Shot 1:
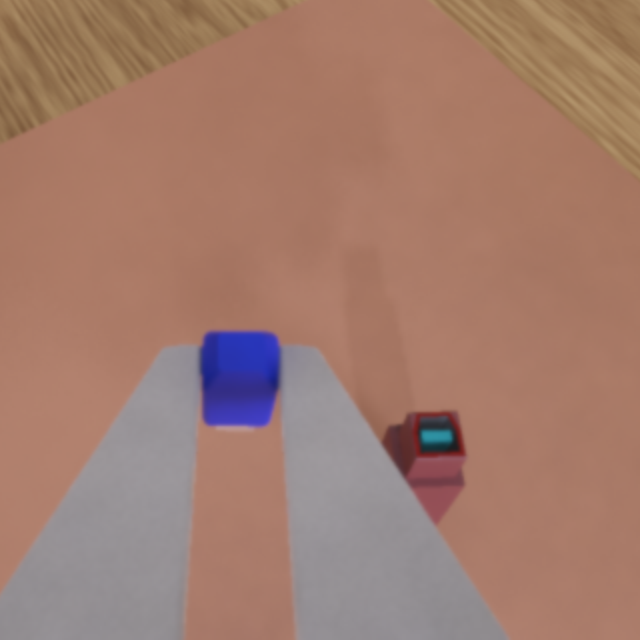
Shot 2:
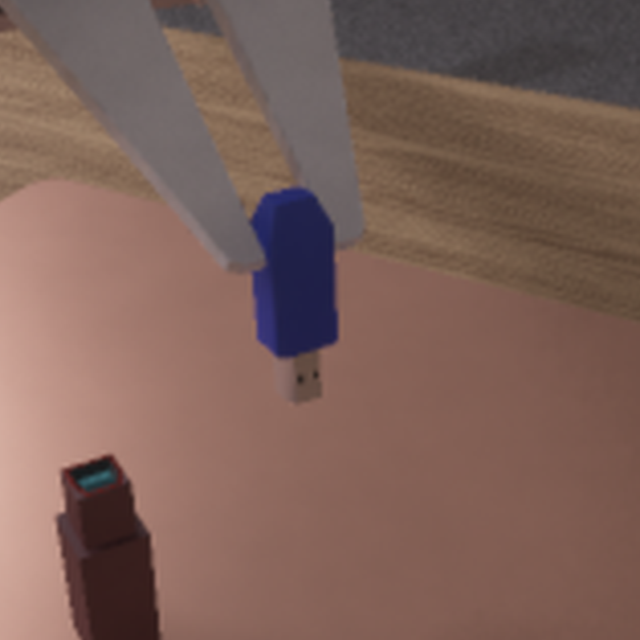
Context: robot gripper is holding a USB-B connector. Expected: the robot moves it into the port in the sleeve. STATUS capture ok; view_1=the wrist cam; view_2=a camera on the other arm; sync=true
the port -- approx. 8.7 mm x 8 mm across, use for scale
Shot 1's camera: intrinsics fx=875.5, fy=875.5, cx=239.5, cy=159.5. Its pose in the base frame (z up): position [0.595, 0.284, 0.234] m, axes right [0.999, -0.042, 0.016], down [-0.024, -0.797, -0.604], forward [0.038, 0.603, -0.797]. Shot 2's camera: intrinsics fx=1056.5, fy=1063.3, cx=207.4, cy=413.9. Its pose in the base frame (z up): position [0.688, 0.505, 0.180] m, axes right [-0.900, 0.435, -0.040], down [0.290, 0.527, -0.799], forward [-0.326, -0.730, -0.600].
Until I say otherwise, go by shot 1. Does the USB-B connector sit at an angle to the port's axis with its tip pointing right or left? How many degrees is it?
left, 3°
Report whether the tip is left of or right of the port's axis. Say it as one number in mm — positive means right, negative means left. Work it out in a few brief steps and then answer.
Tip at [234, 413], port at [437, 434]
Gap along the axis ≈ 6.6 mm
Pushed straight in, it lands at [234, 424]
Its miss has a component of 197.8 px left
Scale that way ≈ 4.66 px/mm
Offset = 197.8 / 4.66 = 42.4 mm
=> -42.4
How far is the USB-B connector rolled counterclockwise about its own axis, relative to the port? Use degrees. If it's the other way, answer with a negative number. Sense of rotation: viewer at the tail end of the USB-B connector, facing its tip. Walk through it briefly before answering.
Across its tip, its midline runs from [216, 413] to [253, 413]
Matched to the port, that would run from [216, 413] to [253, 412]
So it's rolled about 2° clockwise
=> -2
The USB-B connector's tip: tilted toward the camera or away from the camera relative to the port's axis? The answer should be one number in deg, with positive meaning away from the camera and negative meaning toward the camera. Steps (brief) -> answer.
If it were straight, the USB-B connector would be seen about 21° from end-on
It's seen about 14° from end-on
Its tail end leans 21 - 14 = 7° toward the camera, so its tip points away from the camera
=> 7
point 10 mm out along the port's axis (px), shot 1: [446, 417]
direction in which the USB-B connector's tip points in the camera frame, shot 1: [-0.03, 0.50, 0.86]
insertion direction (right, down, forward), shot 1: [-0.02, 0.60, 0.80]
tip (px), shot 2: [301, 394]
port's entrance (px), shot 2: [95, 475]
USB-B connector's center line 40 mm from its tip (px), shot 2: [288, 205]
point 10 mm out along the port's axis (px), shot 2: [90, 435]
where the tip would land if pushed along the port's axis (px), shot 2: [300, 420]
